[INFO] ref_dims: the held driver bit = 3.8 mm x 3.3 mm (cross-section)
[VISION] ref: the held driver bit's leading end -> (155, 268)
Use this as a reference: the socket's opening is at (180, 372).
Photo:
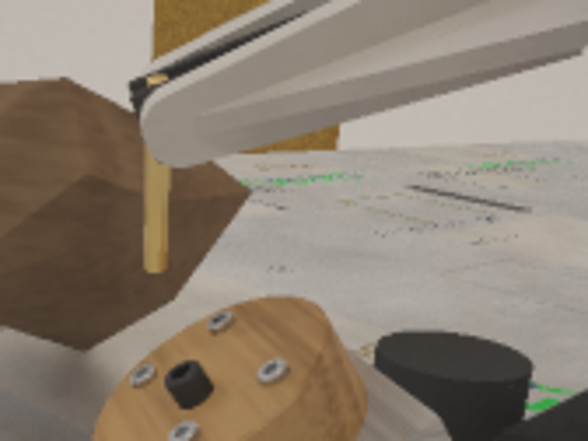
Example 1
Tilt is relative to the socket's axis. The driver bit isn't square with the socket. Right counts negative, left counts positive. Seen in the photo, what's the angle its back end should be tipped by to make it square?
28.8°

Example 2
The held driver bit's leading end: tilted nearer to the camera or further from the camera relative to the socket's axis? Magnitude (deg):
further, 15.8 degrees

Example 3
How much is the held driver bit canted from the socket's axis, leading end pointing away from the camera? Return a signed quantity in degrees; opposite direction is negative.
+15.8

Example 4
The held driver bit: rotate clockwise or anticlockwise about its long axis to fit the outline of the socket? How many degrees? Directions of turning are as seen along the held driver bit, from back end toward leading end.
Can't tell exactly from this view: somewhere between 32.0 degrees clockwise and 39.0 degrees anticlockwise. A closer look or another angle would help.
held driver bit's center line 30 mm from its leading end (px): (158, 95)
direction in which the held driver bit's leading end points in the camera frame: [-0.08, 0.82, 0.56]
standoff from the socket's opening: 18 mm
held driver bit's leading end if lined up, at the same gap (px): (125, 289)
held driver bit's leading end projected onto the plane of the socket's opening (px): (208, 351)
